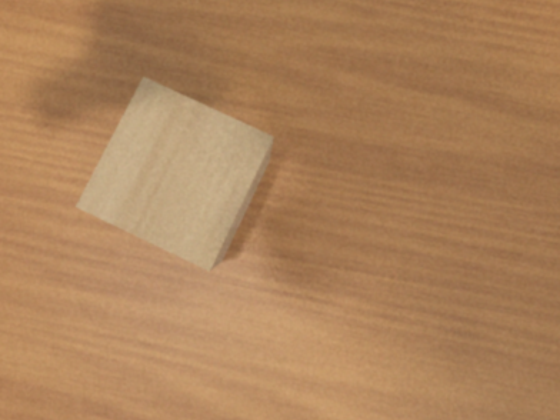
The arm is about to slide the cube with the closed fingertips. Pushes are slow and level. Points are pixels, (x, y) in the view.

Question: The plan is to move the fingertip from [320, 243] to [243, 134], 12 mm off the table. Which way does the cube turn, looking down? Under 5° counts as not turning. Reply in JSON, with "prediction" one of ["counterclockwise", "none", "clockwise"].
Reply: {"prediction": "counterclockwise"}
